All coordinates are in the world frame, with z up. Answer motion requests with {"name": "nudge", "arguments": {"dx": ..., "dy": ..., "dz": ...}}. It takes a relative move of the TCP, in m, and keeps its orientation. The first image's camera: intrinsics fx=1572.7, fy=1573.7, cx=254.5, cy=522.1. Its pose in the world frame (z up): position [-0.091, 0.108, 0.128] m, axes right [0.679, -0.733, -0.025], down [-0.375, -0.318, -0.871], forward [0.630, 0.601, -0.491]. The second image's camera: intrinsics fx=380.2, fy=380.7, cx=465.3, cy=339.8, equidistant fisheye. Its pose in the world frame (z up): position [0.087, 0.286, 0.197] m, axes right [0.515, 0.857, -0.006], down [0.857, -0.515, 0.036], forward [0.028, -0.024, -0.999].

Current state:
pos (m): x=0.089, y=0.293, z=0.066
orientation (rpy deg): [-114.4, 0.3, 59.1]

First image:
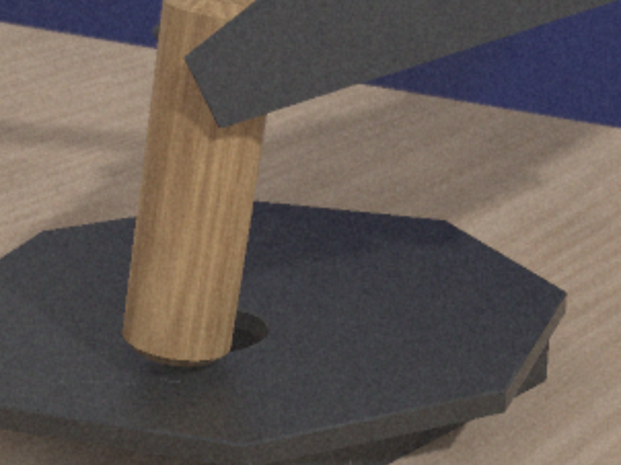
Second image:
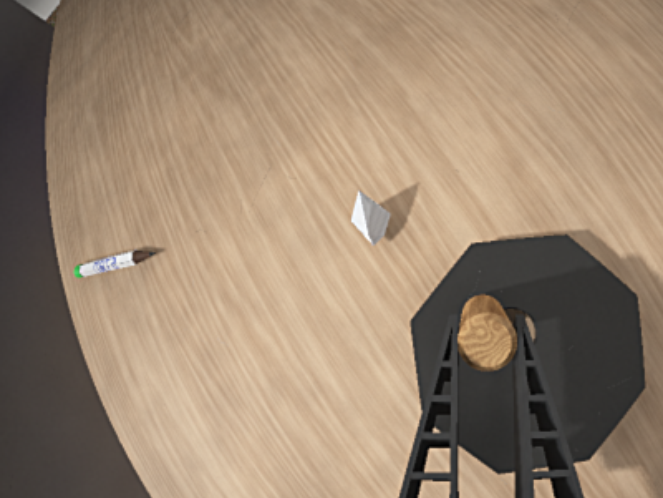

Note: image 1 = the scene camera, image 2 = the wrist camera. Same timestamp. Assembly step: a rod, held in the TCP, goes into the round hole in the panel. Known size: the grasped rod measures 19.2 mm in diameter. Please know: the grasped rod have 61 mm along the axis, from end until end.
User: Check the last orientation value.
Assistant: [-114.4, 0.3, 59.1]
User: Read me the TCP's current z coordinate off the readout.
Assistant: 0.066 m
